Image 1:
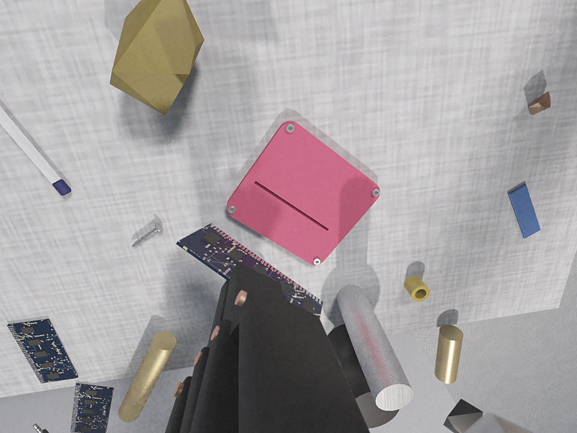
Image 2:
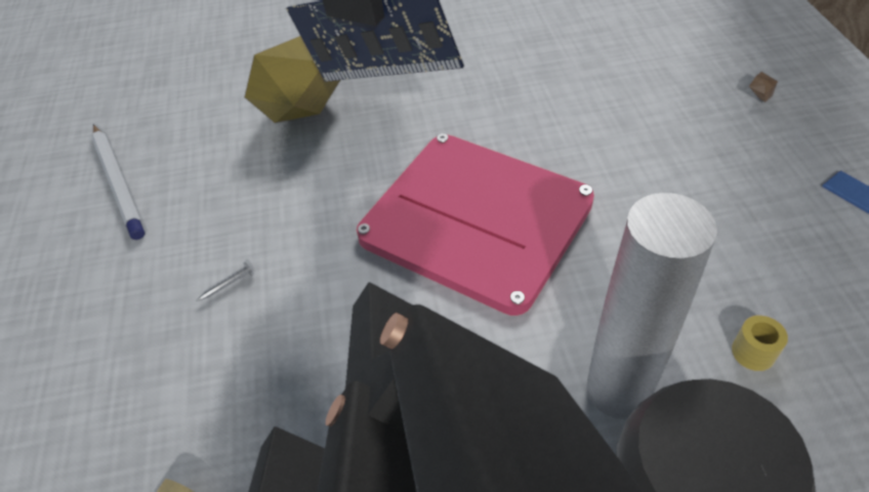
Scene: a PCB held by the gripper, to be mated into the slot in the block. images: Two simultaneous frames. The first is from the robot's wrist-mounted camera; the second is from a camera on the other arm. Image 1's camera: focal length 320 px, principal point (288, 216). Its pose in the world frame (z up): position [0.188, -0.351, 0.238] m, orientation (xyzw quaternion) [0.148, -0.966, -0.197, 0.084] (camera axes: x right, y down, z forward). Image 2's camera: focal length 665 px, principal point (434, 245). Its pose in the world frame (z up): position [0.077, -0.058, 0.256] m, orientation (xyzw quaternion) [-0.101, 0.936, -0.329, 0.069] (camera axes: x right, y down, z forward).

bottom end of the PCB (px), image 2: (389, 74)
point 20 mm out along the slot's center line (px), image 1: (296, 217)
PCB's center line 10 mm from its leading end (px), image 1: (260, 270)
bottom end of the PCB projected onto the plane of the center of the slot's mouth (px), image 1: (261, 202)
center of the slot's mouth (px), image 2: (459, 220)
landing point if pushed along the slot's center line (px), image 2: (409, 218)
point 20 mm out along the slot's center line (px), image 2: (458, 192)

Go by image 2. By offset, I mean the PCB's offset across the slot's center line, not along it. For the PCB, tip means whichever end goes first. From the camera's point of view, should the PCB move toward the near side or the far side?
Toward the near side.
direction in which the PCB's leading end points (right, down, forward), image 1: [0.19, -0.21, 0.96]
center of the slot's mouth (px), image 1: (293, 207)

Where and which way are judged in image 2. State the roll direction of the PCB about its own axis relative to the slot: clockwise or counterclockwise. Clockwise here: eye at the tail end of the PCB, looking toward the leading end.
counterclockwise

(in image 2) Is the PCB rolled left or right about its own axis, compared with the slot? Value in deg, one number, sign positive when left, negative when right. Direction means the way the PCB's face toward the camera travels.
-4

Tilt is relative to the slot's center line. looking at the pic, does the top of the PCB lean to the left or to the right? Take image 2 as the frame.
left

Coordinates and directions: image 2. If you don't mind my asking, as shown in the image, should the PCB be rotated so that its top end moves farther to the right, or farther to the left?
Its top end should move 17° farther to the right.
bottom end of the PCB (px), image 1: (265, 263)

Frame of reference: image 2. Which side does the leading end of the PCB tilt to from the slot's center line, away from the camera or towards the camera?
towards

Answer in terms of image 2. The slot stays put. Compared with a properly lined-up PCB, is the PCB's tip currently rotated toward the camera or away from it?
The tip is rotated 12° toward the camera.

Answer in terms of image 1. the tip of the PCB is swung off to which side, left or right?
right

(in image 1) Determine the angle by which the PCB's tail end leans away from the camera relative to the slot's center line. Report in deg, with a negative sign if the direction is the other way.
-15

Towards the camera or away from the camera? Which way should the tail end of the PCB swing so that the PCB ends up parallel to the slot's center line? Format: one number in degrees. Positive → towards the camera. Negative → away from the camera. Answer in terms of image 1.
-15

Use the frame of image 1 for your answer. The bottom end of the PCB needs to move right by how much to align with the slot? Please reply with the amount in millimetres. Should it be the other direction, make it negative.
+23.6

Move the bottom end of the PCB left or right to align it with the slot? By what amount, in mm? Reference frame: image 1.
right, 23.6 mm
